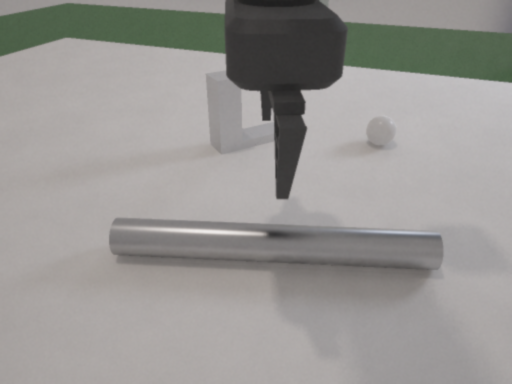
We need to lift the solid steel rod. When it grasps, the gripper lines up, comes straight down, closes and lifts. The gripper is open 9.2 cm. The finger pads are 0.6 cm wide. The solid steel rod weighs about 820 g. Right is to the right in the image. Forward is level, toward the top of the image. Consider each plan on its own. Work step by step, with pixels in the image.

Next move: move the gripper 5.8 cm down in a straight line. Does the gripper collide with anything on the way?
Path of the gripper's tip: (272, 152) to (270, 231)
Height above the table: 7.8 cm to 2.0 cm
Nothing is in the way.
Answer: No.

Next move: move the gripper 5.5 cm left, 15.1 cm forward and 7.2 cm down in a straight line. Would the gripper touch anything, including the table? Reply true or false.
Path of the gripper's tip: (272, 152) to (210, 146)
Height above the table: 7.8 cm to 0.6 cm
After 9.7 cm, a finger hits the stepped steel block at (223, 80).
Answer: true

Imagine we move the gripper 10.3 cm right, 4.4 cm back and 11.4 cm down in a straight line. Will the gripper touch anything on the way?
Path of the gripper's tip: (272, 152) to (432, 342)
Height above the table: 7.8 cm to -3.6 cm
After 11.1 cm, a finger hits the table at (411, 355).
Answer: Yes.
